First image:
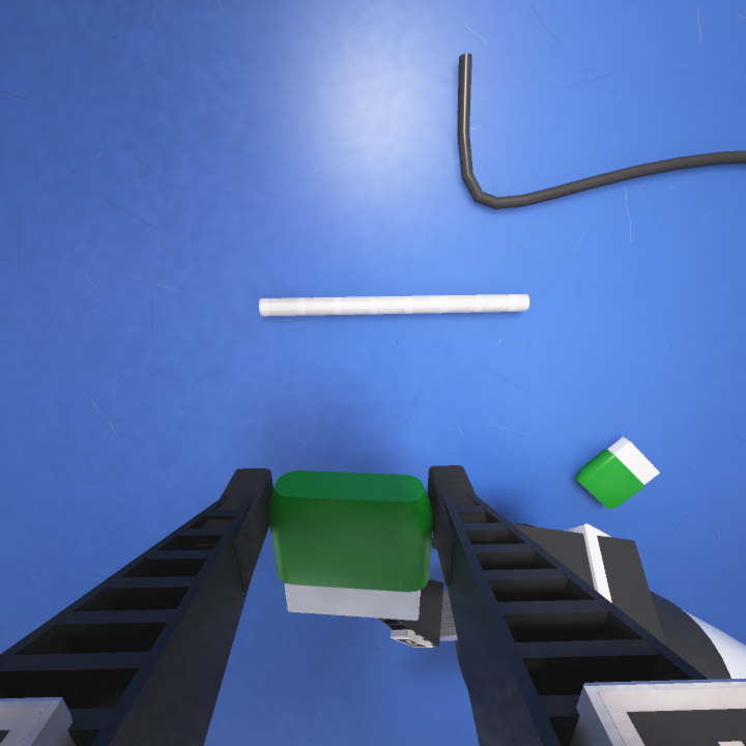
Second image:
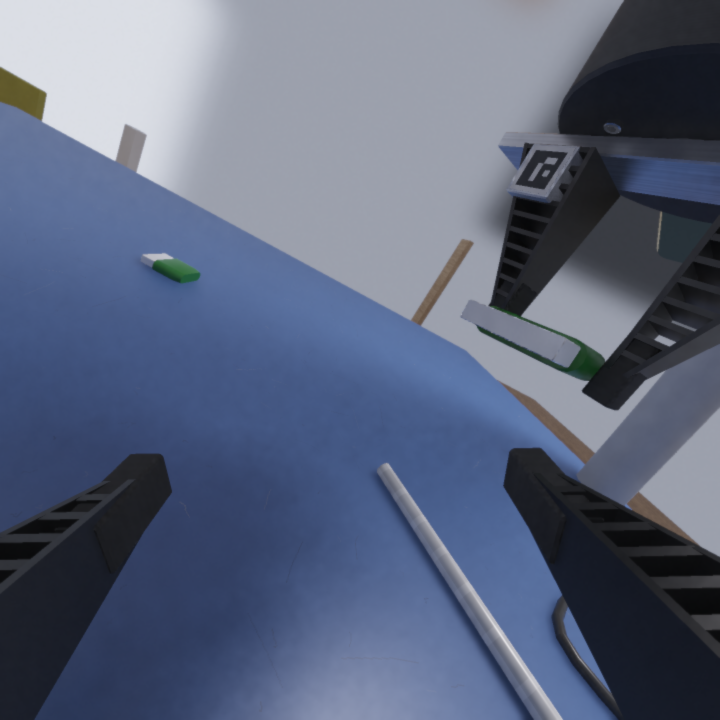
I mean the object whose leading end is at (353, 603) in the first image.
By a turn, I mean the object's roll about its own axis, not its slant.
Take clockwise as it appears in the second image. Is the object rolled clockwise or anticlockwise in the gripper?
Anticlockwise

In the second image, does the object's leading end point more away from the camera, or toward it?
Toward
